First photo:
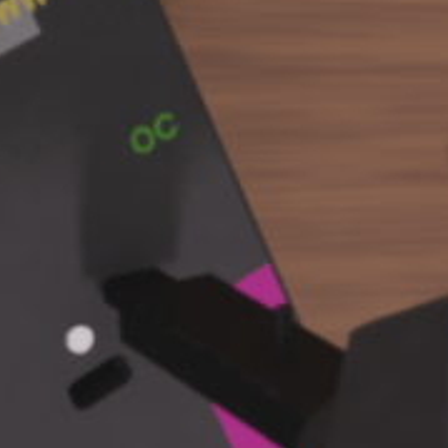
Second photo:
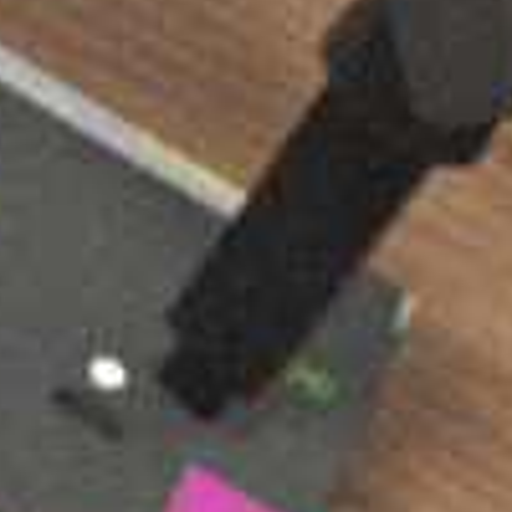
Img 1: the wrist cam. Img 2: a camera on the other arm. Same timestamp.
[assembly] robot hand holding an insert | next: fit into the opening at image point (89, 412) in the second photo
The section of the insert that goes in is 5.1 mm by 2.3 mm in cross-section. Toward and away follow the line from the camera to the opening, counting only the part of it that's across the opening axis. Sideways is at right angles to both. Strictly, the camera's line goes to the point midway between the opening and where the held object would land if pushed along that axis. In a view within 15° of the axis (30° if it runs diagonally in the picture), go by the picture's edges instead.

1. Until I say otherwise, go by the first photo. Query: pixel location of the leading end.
(131, 285)
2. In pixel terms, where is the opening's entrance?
(100, 382)
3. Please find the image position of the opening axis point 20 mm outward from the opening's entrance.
(230, 442)
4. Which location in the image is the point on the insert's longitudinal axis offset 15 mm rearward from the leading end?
(235, 349)
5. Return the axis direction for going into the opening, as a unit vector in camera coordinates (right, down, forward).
[-0.61, -0.20, 0.77]
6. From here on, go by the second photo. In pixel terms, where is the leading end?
(187, 395)
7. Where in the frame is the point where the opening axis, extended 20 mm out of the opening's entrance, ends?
(236, 206)
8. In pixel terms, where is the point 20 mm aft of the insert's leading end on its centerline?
(317, 213)
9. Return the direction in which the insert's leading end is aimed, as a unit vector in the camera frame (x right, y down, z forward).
[-0.29, 0.45, 0.84]
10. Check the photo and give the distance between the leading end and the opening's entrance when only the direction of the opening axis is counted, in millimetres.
0.8
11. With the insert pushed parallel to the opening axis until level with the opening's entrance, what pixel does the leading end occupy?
(182, 403)
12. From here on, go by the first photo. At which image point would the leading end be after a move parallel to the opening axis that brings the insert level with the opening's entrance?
(126, 283)
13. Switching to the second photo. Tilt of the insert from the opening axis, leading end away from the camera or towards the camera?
Away
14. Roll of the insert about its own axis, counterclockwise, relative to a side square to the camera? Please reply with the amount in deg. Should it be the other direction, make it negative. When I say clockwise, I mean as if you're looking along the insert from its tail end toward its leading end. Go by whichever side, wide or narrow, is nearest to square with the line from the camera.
-12
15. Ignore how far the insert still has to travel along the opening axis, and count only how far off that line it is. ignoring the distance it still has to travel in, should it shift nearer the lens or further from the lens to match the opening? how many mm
nearer the lens, 6.5 mm
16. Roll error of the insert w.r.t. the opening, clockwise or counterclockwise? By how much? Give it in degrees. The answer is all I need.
20 degrees clockwise
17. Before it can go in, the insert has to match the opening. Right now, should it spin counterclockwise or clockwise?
counterclockwise
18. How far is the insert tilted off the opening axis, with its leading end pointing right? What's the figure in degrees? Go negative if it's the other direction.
+1
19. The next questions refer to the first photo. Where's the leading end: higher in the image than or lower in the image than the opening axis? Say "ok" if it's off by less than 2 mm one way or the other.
Higher
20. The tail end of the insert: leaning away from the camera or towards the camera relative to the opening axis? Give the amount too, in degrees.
6 degrees away
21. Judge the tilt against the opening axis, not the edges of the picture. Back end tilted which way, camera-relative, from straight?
Away from the camera.
